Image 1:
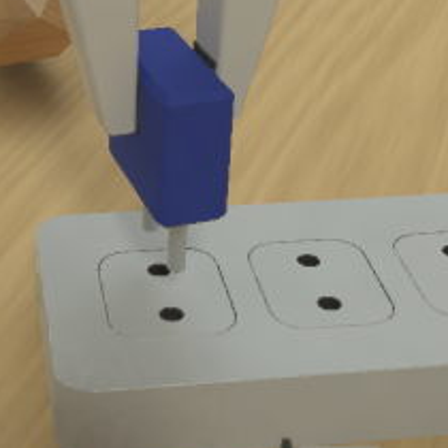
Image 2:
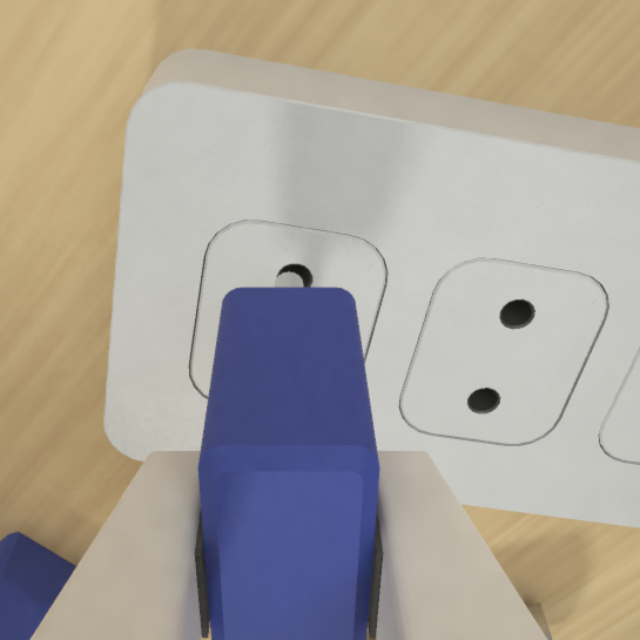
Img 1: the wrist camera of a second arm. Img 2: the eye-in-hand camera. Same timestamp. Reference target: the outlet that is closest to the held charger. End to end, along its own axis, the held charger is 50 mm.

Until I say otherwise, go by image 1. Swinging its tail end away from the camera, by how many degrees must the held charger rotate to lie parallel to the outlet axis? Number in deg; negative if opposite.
0
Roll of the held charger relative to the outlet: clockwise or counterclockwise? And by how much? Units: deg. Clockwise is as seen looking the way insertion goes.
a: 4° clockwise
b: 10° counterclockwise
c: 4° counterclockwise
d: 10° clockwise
b
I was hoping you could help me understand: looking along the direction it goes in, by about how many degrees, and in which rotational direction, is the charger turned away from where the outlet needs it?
10° counterclockwise
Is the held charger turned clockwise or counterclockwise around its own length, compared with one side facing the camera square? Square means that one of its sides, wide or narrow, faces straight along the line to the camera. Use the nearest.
counterclockwise
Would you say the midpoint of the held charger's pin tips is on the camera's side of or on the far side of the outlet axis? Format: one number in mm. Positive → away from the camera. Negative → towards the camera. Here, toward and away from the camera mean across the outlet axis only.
5
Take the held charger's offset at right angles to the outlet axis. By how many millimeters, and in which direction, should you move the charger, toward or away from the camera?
5 mm toward the camera
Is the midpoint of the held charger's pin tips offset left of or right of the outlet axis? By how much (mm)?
left, 1 mm
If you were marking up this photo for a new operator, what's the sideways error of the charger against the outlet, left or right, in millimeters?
Left, 1 mm
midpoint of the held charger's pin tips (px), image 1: (162, 248)
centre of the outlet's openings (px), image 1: (165, 291)
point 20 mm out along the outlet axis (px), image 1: (167, 221)
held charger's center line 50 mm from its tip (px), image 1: (169, 59)
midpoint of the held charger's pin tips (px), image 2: (288, 334)
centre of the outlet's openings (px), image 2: (284, 326)
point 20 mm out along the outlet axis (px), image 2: (284, 398)
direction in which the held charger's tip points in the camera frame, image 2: [0.00, -0.50, 0.87]
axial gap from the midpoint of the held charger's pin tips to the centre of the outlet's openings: 10 mm
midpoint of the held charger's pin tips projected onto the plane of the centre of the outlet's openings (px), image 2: (288, 303)
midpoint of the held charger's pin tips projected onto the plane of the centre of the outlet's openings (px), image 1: (161, 280)
